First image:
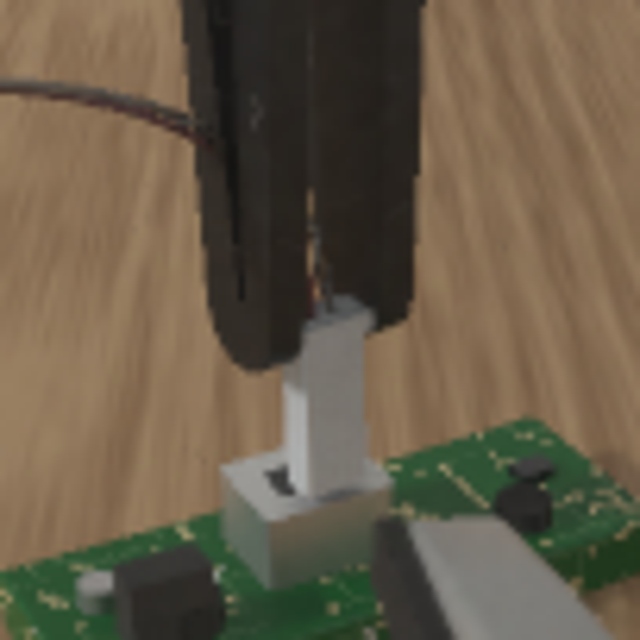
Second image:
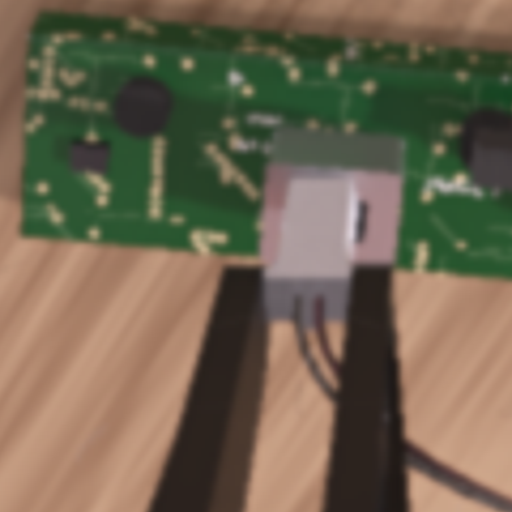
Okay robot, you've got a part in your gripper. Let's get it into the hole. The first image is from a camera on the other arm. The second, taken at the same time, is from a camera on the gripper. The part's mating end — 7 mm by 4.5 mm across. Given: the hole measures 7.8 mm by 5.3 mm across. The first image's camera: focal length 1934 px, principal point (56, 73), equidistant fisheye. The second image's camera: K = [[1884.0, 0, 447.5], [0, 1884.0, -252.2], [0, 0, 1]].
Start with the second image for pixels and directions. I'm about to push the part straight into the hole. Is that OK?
No. Twist the part 6.1 deg clockwise, as seen from its rear end. Shift the part 1.2 mm to the right and 2.7 mm away from the viewer. Then push it straight in.

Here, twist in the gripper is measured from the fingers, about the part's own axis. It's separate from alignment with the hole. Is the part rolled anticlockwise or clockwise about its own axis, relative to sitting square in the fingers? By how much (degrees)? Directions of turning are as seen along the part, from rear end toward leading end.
0.0 deg
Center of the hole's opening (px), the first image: (306, 475)
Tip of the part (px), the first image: (327, 481)
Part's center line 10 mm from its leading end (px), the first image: (324, 395)
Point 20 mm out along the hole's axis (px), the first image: (300, 301)
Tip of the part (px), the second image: (322, 197)
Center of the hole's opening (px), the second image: (330, 219)
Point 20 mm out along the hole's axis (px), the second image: (317, 325)
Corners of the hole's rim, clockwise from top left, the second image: (296, 194), (368, 200), (364, 244), (292, 237)
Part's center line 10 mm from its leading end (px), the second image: (315, 248)
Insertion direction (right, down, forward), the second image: [0.01, -0.28, 0.96]
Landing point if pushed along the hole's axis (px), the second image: (322, 195)
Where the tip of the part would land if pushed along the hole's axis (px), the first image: (327, 485)
